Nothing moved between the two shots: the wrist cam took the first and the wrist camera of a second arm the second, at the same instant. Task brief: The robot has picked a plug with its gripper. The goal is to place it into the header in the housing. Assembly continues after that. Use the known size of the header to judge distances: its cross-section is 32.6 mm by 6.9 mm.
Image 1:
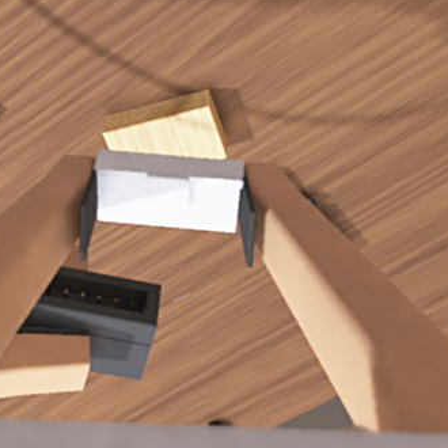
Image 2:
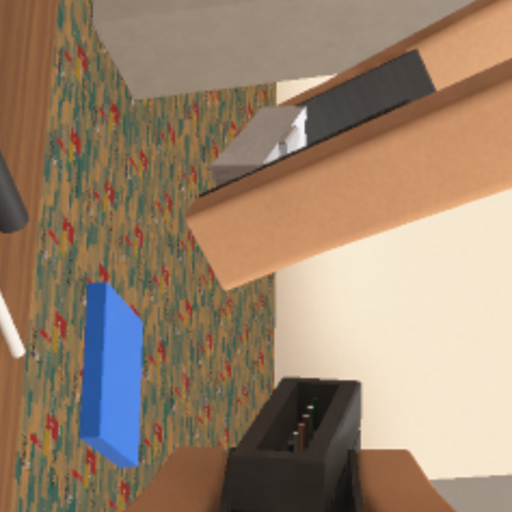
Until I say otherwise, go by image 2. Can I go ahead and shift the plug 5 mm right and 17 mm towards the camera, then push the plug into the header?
No. Tilt the plug's tail end 4° right and 9° away from the camera, pivoting on its leading end. Then make that move, and slide it straight in.
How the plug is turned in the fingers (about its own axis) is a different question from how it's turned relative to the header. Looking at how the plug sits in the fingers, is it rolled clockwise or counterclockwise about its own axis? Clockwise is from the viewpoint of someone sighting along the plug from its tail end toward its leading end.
Clockwise
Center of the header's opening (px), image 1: (83, 290)
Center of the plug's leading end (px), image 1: (167, 216)
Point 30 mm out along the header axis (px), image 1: (100, 209)
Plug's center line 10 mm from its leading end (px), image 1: (168, 186)
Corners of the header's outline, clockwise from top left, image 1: (22, 267), (149, 291), (146, 314), (15, 289)
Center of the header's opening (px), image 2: (301, 414)
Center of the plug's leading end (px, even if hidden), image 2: (269, 237)
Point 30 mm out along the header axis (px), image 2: (302, 212)
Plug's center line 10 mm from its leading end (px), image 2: (264, 175)
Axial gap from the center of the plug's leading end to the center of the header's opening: 23 mm
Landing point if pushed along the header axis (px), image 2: (268, 380)
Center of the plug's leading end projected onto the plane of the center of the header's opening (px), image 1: (150, 276)
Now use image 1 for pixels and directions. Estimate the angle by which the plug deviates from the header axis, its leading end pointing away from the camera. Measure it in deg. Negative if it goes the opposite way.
-1
